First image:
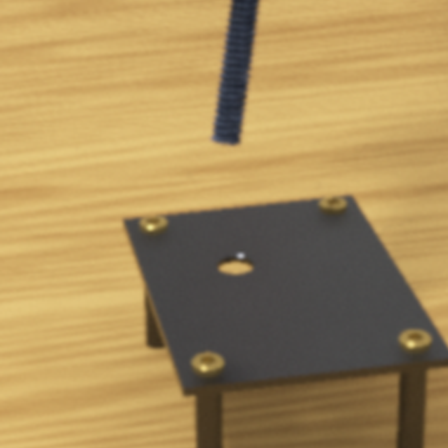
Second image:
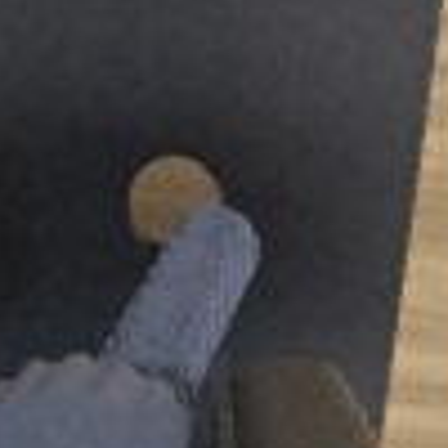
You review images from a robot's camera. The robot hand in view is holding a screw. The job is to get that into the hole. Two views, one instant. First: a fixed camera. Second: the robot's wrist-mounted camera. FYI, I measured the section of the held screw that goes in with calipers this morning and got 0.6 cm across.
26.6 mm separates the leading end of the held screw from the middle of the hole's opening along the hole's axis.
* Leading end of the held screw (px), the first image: (225, 142)
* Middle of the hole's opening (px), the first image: (235, 263)
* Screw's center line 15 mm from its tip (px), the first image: (236, 62)
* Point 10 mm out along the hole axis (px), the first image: (235, 217)
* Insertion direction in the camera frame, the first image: [0.06, 0.89, 0.46]
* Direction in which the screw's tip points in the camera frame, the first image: [-0.10, 0.96, 0.26]
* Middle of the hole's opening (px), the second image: (174, 202)
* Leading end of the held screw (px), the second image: (216, 246)
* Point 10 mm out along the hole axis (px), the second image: (177, 223)
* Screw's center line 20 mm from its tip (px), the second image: (158, 354)
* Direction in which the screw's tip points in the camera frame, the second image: [0.22, -0.20, 0.96]
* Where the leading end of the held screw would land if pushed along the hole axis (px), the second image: (201, 188)
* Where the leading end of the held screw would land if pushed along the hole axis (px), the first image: (227, 267)
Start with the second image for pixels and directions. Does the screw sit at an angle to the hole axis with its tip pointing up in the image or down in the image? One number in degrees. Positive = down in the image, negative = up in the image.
-9
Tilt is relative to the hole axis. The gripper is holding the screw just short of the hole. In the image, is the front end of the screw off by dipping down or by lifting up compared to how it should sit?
up
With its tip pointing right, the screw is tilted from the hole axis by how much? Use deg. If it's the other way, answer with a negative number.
+12
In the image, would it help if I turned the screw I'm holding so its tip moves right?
No
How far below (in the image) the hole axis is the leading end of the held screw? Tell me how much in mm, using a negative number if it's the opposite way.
-1.1
